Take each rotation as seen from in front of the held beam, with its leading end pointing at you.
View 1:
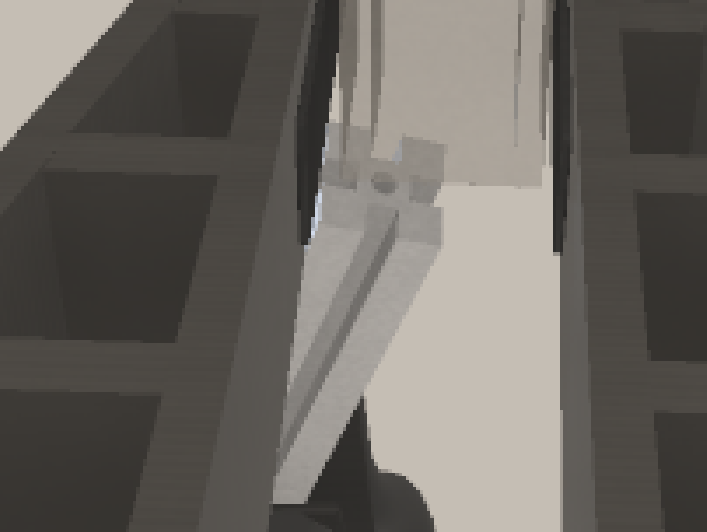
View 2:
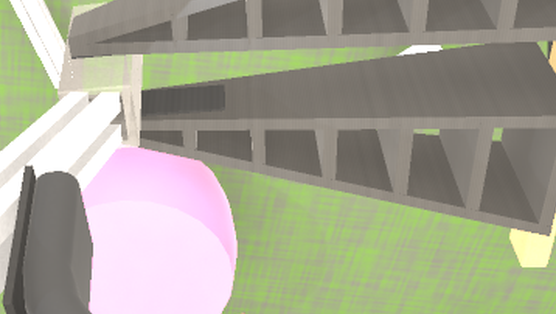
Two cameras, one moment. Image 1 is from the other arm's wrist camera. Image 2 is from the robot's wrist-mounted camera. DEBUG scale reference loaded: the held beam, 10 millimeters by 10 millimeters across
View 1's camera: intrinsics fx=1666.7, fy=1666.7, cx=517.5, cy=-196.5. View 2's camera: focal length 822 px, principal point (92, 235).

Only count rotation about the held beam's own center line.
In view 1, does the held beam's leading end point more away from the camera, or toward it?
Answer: toward
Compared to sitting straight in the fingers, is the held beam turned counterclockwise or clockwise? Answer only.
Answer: counterclockwise
